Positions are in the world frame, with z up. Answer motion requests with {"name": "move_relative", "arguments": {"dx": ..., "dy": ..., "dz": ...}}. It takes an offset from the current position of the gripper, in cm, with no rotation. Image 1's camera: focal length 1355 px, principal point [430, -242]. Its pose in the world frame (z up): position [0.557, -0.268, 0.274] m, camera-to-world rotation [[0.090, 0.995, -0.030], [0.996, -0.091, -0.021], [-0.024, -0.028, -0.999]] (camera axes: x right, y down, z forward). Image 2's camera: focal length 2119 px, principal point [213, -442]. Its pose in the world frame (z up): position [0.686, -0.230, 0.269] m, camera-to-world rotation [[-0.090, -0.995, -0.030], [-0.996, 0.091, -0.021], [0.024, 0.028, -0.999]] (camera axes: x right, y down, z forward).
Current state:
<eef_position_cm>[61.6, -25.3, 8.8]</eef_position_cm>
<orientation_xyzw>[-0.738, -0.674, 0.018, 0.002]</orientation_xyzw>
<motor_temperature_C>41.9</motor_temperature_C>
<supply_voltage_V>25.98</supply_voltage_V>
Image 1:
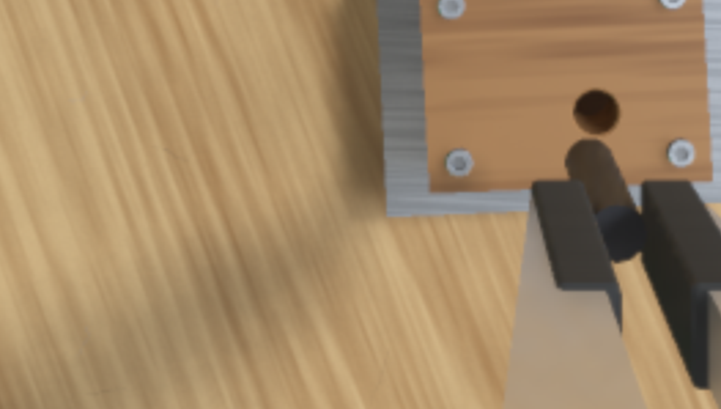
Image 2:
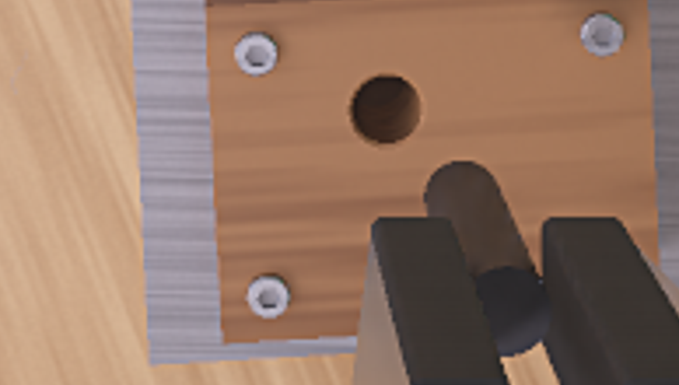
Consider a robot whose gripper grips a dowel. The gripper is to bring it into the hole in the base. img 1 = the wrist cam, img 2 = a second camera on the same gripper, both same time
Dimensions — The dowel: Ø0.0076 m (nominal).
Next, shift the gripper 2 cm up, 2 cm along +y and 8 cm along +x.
{"name": "move_relative", "arguments": {"dx": 8.0, "dy": 2.0, "dz": 2.0}}

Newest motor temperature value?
41.9 C
